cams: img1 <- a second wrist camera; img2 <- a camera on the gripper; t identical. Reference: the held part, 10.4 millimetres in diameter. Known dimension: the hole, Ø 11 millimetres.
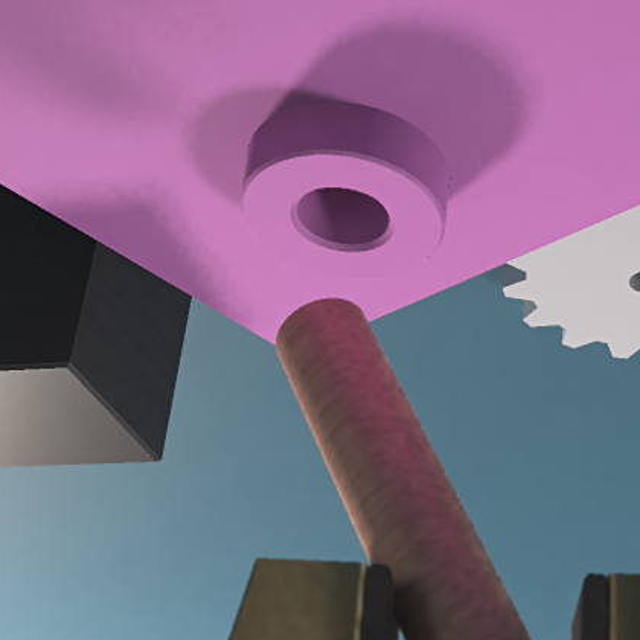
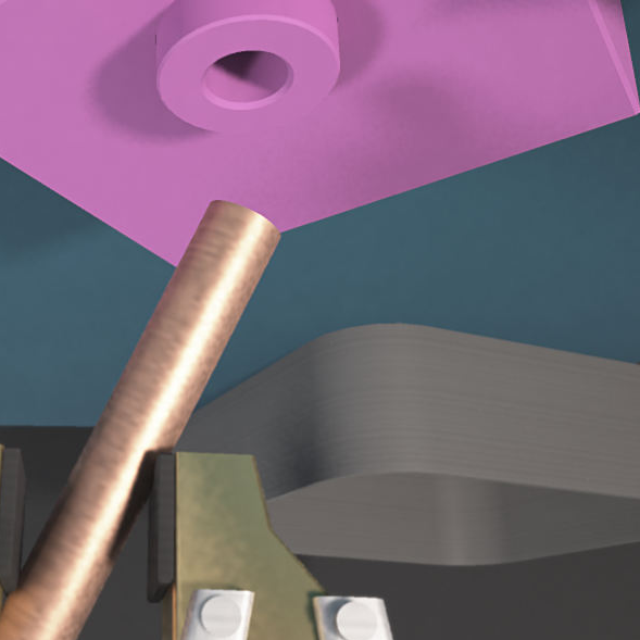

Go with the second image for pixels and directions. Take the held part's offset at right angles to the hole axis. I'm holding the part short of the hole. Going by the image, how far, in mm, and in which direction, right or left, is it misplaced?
1 mm, left

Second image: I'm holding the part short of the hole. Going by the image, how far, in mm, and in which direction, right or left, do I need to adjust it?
1 mm, right

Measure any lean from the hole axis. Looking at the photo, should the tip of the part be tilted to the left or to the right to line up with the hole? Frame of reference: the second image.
To the left.

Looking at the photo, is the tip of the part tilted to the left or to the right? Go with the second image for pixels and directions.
To the right.

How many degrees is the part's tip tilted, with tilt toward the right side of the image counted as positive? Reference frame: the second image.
28.1°

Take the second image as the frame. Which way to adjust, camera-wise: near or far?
Near.

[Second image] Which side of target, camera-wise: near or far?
Far.

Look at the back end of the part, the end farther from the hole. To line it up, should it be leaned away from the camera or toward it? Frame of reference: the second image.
Toward it

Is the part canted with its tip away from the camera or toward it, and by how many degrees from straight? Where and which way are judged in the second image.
Tip toward the camera, 8.9°

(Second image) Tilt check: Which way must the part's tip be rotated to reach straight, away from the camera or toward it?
The tip must be rotated 8.9° away from the camera.
